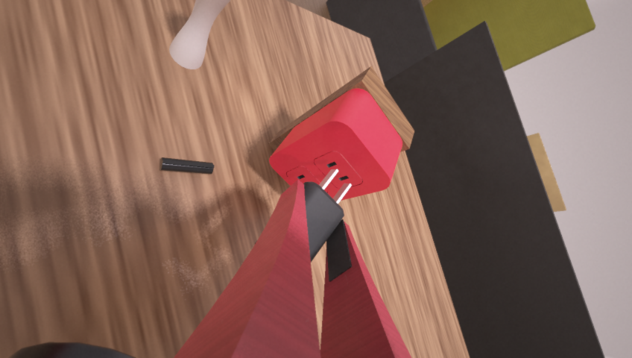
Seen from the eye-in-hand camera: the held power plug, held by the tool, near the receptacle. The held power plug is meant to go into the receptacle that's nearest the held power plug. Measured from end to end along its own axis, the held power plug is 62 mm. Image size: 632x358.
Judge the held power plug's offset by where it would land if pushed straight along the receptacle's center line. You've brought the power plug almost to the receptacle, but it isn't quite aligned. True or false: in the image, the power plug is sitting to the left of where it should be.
False
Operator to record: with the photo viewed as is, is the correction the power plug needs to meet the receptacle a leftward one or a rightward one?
Leftward
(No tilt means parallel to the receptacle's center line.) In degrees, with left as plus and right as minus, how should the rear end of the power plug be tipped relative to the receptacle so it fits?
-9.9°
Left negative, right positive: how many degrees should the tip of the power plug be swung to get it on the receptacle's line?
-9.9°
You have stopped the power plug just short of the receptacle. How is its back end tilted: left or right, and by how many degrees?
Left, 9.9°
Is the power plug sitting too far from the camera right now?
No
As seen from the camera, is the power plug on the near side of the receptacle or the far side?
near
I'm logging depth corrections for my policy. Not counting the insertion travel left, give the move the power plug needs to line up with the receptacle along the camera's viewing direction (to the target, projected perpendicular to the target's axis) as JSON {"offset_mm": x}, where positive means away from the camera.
{"offset_mm": 6.2}
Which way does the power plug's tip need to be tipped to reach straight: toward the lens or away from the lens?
Away from the lens, by 17.9°.
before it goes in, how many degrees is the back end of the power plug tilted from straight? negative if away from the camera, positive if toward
-17.9°
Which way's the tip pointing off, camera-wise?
Toward the camera.
